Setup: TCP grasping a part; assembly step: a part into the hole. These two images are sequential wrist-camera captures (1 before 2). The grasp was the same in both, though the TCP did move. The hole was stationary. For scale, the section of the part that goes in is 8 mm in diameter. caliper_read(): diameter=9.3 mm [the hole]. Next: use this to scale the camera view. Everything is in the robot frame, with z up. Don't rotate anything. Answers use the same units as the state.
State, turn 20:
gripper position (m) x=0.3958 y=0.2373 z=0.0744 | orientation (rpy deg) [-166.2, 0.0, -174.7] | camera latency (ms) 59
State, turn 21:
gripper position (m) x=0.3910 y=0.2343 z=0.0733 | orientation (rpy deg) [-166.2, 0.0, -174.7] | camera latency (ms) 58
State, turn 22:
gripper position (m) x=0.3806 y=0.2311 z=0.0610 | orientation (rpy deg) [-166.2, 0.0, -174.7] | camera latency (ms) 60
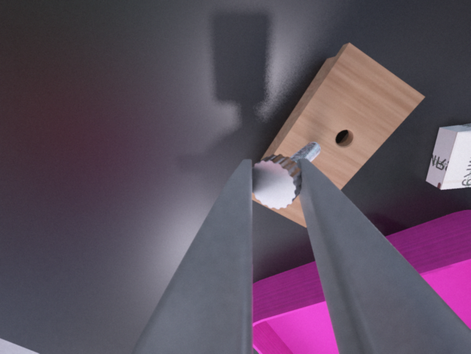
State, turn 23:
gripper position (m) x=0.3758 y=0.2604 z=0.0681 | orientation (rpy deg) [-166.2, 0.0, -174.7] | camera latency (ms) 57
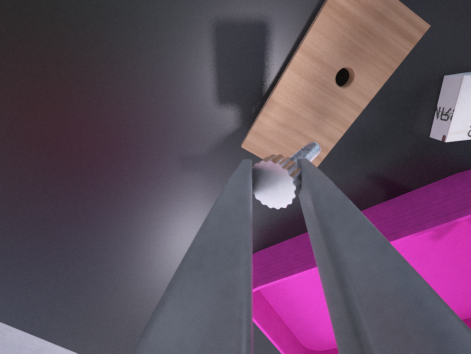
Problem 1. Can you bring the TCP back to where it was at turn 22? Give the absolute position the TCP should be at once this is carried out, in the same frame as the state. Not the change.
x=0.3806 y=0.2311 z=0.0610
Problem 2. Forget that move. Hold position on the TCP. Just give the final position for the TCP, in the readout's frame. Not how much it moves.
x=0.3758 y=0.2604 z=0.0681
